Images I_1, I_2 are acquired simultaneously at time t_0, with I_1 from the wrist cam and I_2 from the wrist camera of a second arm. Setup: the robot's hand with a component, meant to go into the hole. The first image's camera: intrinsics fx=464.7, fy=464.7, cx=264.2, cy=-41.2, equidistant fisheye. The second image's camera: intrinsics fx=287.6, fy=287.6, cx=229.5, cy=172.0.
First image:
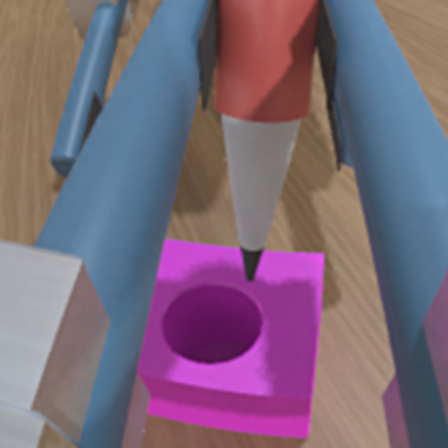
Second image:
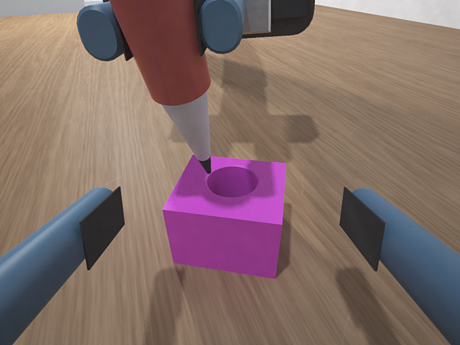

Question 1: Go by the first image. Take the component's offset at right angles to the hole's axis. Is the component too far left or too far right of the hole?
right
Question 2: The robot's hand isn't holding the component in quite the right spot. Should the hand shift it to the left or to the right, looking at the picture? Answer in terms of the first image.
It should shift it to the left.
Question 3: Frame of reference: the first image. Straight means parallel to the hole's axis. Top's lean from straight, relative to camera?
15° away from the camera.
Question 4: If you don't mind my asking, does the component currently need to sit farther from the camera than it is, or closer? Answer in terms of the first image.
closer
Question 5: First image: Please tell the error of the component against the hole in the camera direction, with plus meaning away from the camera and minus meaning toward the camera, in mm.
+4 mm
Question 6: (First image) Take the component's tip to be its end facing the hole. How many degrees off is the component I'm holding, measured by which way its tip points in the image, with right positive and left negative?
-10°
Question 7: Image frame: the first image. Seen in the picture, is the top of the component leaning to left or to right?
right
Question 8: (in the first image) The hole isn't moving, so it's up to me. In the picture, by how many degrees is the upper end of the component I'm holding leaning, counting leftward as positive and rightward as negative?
-10°
